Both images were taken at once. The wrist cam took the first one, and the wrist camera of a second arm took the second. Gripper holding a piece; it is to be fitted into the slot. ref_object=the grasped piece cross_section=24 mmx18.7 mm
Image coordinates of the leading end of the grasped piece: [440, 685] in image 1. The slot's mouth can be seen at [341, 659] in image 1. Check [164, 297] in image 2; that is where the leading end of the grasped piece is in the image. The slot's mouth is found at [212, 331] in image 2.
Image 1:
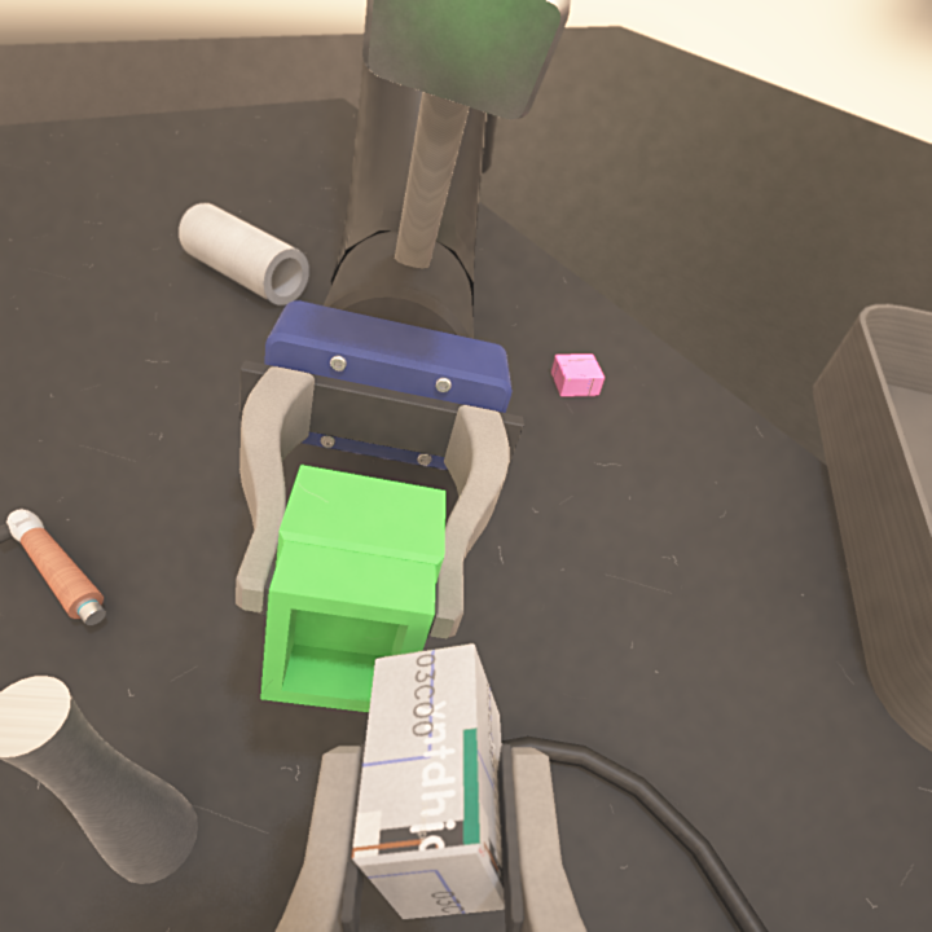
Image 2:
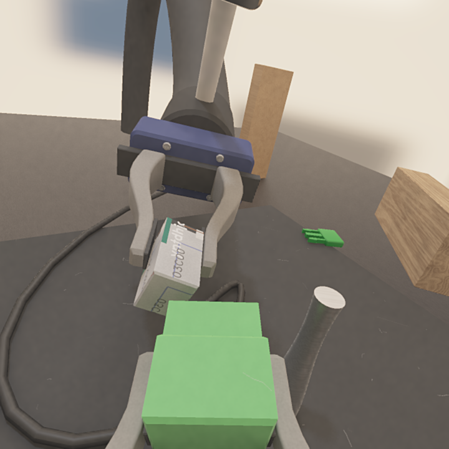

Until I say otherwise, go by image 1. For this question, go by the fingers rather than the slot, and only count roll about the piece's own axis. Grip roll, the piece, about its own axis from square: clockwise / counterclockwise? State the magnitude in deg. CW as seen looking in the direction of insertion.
Counterclockwise, 15 degrees

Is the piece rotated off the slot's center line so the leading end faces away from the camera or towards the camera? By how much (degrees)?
0 degrees

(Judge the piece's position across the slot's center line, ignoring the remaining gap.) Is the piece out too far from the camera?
No

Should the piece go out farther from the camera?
Yes

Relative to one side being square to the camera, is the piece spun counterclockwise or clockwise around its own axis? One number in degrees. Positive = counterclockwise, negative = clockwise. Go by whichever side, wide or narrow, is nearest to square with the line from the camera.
15

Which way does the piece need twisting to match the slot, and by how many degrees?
Clockwise, 27°
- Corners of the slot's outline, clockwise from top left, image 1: [290, 608], [408, 625], [385, 703], [281, 690]
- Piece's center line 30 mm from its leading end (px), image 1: [437, 855]
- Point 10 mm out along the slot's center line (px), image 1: [334, 703]
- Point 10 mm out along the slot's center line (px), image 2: [213, 309]
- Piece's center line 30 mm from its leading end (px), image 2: [174, 246]
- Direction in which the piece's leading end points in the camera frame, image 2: [0.00, 0.62, -0.79]
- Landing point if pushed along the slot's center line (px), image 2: [161, 316]
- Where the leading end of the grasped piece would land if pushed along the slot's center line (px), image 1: [441, 647]
